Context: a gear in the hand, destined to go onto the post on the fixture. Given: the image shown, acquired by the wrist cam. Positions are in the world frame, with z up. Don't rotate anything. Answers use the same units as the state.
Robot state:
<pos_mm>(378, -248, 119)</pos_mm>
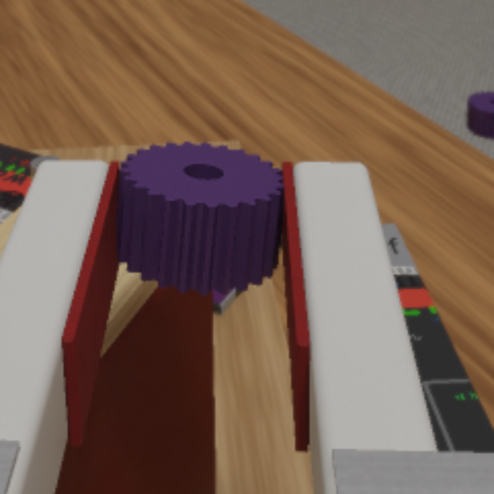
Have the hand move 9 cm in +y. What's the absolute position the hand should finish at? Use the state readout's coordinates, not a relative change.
(378, -158, 119)

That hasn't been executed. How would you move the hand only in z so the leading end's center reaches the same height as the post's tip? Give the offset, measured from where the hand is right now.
(0, 0, -3)
